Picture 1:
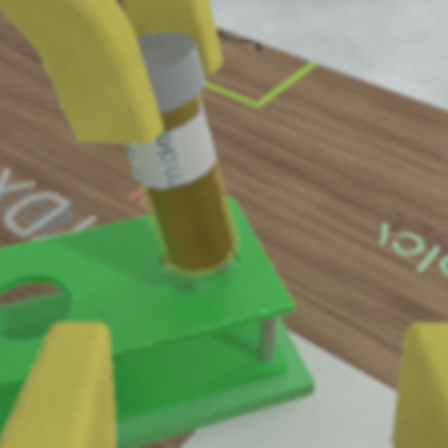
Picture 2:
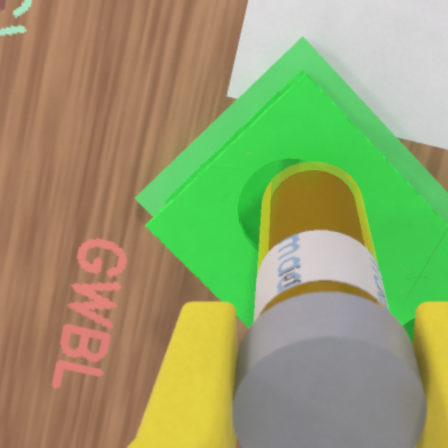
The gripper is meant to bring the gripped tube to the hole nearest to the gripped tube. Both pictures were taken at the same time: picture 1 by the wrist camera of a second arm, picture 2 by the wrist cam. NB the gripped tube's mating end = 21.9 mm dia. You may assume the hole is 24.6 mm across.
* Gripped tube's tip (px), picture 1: [202, 253]
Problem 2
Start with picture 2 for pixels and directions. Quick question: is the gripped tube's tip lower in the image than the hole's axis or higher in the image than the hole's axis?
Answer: Higher
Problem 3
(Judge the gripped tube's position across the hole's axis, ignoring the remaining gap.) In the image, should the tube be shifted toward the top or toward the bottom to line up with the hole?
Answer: Toward the bottom
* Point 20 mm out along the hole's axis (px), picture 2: [292, 233]
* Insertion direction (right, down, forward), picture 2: [0.00, -0.18, 0.98]
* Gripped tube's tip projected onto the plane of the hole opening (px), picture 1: [202, 277]
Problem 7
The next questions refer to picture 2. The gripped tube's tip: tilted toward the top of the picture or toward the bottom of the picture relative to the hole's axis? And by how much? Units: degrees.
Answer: 14.4° up
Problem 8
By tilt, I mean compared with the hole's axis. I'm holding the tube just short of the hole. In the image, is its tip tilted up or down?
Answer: Up
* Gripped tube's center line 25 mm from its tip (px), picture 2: [317, 267]
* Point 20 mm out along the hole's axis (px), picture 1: [198, 214]
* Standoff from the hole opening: 9.7 mm
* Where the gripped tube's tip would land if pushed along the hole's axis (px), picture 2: [310, 197]
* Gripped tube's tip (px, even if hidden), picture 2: [312, 206]
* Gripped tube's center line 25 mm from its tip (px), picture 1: [180, 182]
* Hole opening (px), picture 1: [199, 264]
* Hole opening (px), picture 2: [290, 211]
